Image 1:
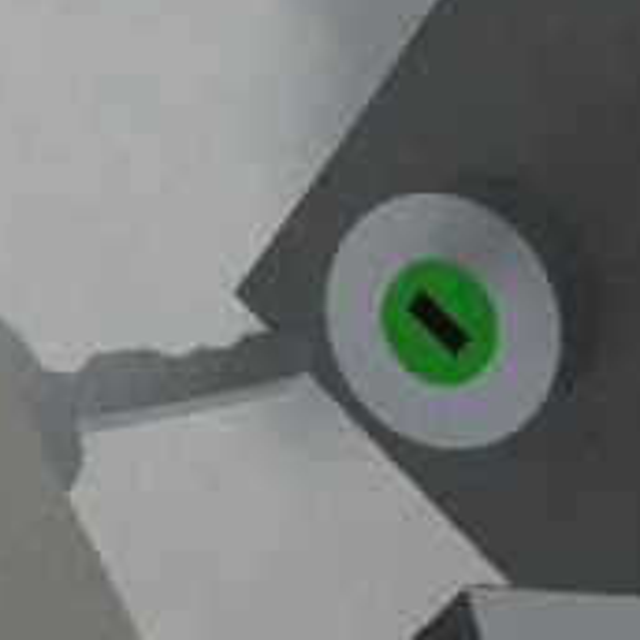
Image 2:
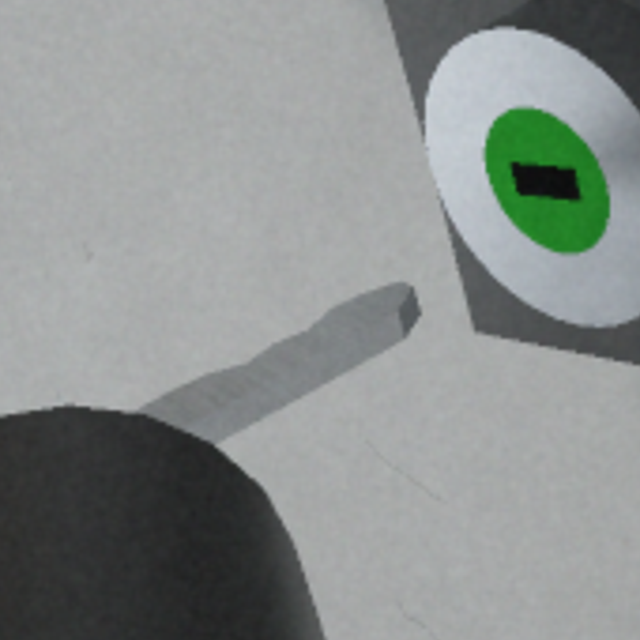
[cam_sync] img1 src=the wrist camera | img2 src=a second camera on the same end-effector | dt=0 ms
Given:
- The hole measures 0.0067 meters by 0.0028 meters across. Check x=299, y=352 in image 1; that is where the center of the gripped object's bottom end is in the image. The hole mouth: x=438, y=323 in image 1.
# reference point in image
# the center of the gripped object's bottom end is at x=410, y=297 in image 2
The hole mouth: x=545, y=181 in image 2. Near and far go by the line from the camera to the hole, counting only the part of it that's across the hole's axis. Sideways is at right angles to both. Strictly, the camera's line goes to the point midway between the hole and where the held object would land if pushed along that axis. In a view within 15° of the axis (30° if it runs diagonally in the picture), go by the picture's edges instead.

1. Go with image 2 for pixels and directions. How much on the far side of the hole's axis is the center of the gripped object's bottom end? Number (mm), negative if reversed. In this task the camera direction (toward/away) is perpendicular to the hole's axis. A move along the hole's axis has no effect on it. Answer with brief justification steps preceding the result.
Image 2: leading end at x=410, y=297, hole at x=545, y=181
Image 1: leading end at x=299, y=352, hole at x=438, y=323
Let g be the gap along the axis, d the offset away from image 2's camera, and s the offset downward in image 2
s ≈ 1.3 mm
In image 2 it looks 13.3 mm out along the axis: 0.75 g + 0.66 d = 13.3
In image 1 it looks -3.7 mm across the axis (down is positive): -0.66 d + 0.75 s = -3.7
Solving: g = 11.5 mm, d = 7.1 mm
So: +7.1

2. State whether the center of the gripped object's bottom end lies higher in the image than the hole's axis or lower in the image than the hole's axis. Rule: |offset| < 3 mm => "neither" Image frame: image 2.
neither

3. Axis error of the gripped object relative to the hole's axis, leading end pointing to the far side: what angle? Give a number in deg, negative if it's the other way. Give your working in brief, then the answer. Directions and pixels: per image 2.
If it were straight, the gripped object would be seen about 54° from end-on
It's seen about 65° from end-on
Its rear end leans 65 - 54 = 11° to the far side, so its leading end points to the near side
So: -11
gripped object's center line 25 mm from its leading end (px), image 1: x=71, y=395
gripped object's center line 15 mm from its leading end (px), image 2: x=245, y=388
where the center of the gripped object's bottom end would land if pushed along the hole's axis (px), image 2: x=507, y=230
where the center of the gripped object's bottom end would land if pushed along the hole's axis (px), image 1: x=371, y=316
